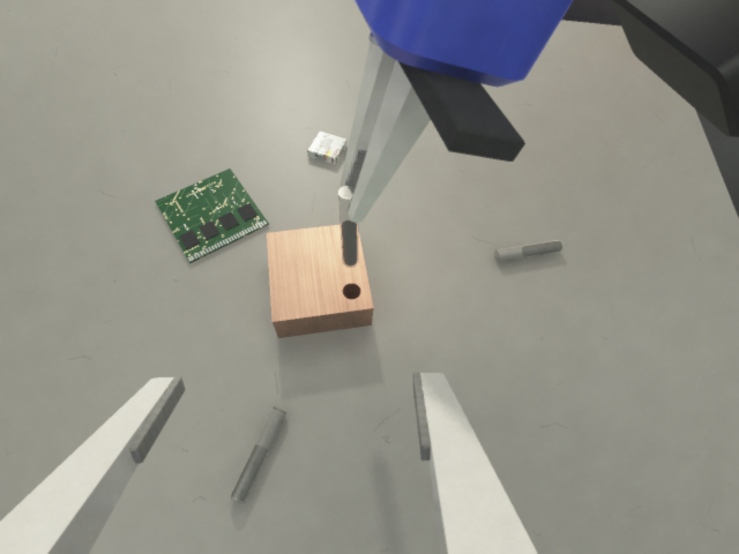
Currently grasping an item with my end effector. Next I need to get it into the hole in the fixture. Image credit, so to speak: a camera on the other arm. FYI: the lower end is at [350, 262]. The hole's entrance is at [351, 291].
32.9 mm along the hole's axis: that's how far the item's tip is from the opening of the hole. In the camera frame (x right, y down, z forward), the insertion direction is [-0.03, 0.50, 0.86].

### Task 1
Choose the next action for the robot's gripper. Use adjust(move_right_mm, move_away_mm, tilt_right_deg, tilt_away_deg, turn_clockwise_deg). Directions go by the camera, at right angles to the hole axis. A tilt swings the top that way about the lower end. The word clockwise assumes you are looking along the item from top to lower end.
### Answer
adjust(0.8, 1.0, 1, -7, 0)
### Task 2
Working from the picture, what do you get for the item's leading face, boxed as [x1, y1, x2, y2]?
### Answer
[343, 256, 357, 267]
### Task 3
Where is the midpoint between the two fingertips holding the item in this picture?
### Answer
[349, 204]
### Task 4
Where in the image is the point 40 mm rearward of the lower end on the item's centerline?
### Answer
[348, 202]
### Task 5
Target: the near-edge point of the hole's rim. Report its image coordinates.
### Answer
[351, 299]
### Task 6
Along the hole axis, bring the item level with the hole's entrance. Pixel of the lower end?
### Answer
[350, 292]
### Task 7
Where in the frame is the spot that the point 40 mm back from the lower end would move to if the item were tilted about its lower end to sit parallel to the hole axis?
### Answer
[350, 211]
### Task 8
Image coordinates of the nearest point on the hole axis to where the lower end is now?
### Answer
[351, 260]
